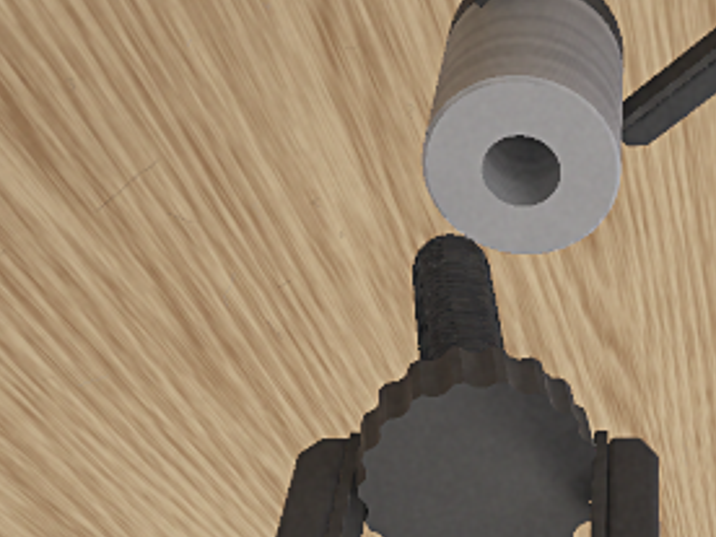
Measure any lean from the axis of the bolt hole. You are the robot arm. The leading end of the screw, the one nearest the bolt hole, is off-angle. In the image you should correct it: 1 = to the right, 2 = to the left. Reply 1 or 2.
1

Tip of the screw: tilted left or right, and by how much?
Left by 8°

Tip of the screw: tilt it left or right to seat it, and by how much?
Right by 8°

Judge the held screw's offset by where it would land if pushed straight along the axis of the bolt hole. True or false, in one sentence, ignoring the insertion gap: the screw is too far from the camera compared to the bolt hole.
False, it is not too far from the camera.

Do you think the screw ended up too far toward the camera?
Yes

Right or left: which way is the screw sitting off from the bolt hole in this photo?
left

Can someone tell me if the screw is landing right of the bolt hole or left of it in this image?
It's landing left of it.

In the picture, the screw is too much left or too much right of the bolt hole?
Too much left

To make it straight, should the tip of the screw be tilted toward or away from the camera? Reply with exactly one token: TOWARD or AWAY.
TOWARD

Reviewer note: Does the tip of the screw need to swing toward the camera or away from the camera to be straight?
The tip needs to swing 9° toward the camera.
